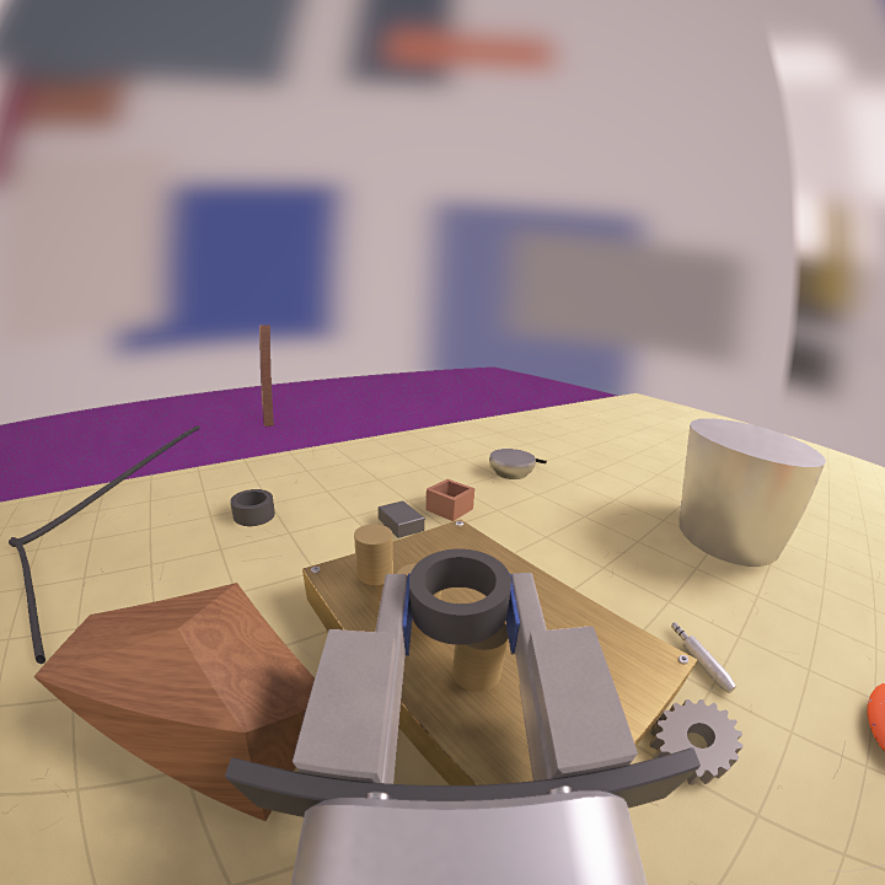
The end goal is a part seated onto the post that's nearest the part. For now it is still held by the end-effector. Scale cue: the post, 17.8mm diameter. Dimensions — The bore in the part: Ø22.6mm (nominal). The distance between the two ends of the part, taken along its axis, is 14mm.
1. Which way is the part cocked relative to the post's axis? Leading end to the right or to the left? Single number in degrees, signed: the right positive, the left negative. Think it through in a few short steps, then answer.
Leading end at (459, 609)
10 mm back along its center line: (460, 587)
If it were straight, that would be at (461, 586)
The difference has a component of 1.2 px to the left
At about 3.15 px/mm, that's 1.2 / 3.15 = 0.4 mm
Its upper end leans asin(0.4 / 10) = 2° that way, so its leading end points to the right
So: +2

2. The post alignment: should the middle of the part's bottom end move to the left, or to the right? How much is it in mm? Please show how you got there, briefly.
Leading end at (459, 609), post at (482, 631)
Gap along the axis ≈ 6.3 mm
Pushed straight on, it lands at (458, 622)
Its miss has a component of 25.7 px to the left
Scale that way ≈ 2.97 px/mm
Offset = 25.7 / 2.97 = 8.7 mm
So: right, 8.7 mm

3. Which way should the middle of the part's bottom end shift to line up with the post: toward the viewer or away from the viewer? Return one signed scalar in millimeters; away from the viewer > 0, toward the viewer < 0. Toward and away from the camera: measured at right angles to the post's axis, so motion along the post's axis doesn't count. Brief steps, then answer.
Leading end at (459, 609), post at (482, 631)
Gap along the axis ≈ 6.3 mm
Pushed straight on, it lands at (458, 622)
Its miss has a component of 5.6 px away from the viewer
Scale that way ≈ 2.0 px/mm
Offset = 5.6 / 2.0 = 2.8 mm
So: -2.8

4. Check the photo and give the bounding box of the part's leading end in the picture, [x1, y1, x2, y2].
[411, 578, 506, 645]

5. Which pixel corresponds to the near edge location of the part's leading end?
(453, 645)

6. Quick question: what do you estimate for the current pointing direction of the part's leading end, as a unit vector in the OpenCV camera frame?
[-0.01, 0.94, 0.35]

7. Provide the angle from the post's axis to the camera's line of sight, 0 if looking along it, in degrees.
45 deg

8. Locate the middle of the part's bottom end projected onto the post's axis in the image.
(484, 617)

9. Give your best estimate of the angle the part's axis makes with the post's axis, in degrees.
4 deg
